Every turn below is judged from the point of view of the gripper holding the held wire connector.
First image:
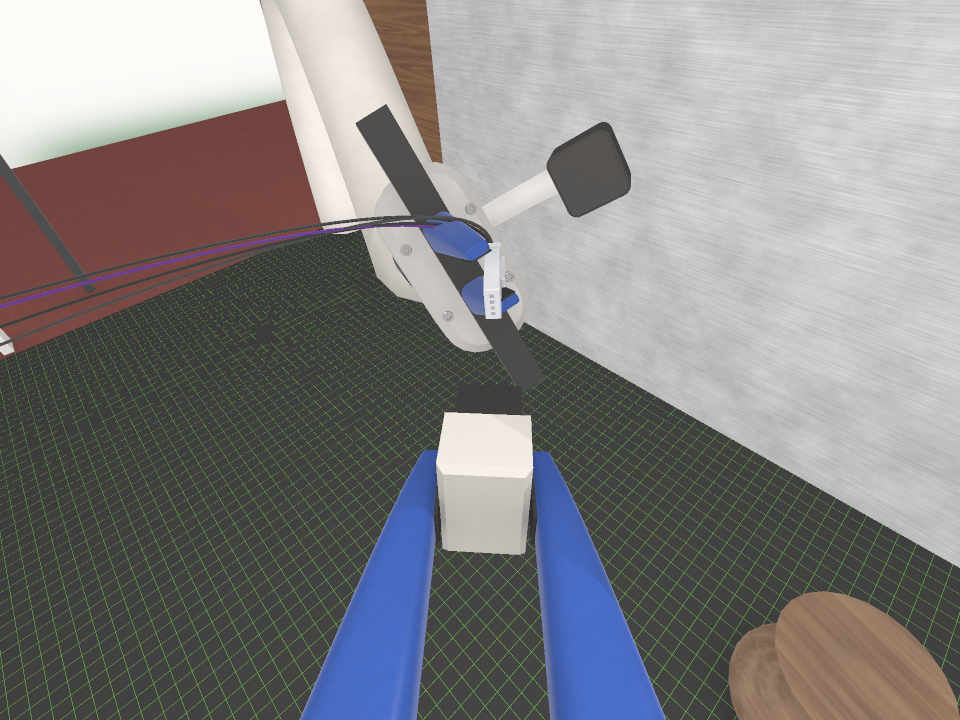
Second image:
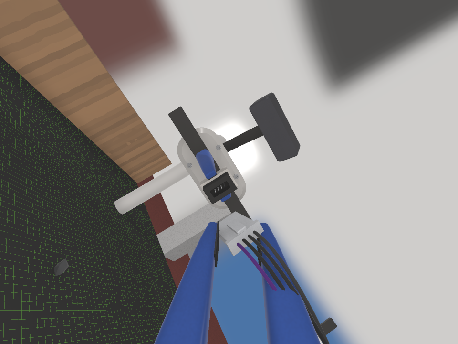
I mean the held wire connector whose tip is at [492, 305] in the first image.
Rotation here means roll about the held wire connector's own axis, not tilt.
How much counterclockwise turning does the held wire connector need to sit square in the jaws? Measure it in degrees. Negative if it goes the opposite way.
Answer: -30
